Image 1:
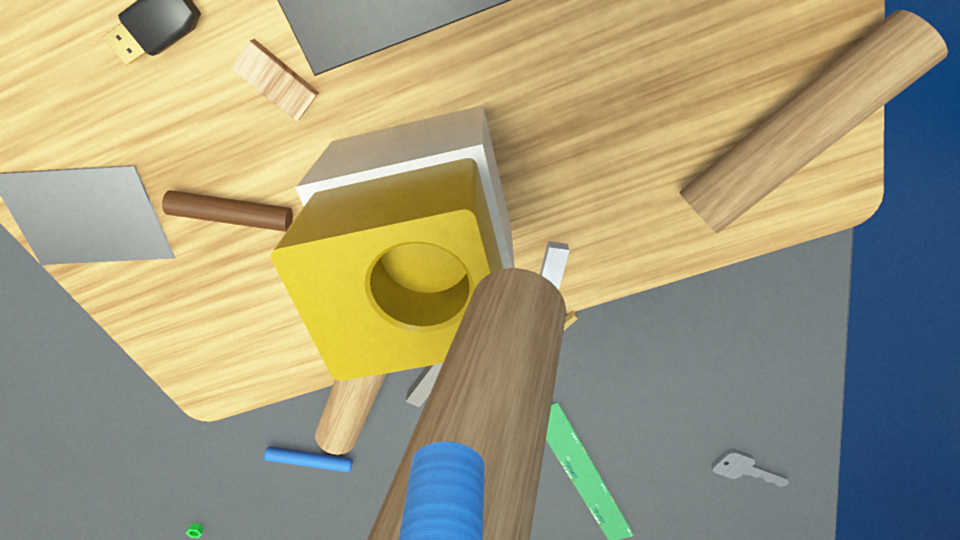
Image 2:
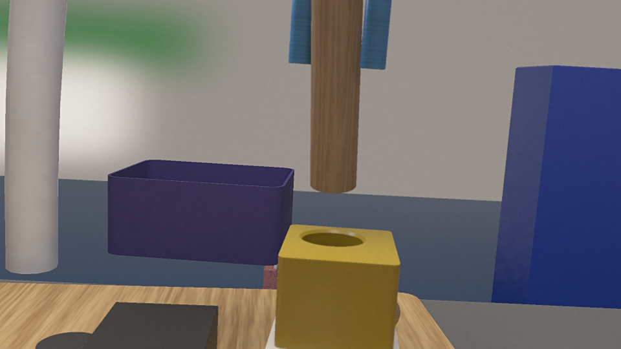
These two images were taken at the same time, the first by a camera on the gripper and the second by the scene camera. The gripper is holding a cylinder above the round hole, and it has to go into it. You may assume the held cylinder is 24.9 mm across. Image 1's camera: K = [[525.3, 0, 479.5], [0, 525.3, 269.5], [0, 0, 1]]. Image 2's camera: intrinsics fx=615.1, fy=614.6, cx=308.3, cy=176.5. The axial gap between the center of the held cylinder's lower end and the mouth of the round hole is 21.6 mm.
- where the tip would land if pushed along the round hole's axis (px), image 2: [330, 223]
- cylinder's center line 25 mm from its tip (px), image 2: [334, 140]
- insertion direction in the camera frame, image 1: [0.01, -0.53, 0.85]
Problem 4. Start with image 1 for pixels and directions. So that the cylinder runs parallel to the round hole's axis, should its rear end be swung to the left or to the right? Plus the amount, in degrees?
13° right
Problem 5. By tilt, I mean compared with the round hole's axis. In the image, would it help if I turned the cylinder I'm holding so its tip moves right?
No
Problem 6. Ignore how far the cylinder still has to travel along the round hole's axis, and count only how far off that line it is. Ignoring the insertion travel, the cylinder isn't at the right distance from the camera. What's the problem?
It's too close to the camera.
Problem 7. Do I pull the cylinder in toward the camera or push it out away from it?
Push it out away from the camera, 10.4 mm.
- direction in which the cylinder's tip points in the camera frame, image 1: [0.23, -0.53, 0.82]
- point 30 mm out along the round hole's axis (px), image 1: [406, 354]
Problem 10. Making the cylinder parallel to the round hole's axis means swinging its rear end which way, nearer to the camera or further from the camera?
nearer
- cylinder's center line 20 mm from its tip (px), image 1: [503, 359]
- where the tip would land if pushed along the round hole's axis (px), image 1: [514, 265]
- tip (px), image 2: [333, 184]
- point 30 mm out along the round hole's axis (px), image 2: [336, 177]
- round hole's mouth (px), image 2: [332, 237]
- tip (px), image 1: [518, 308]
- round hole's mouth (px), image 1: [419, 289]
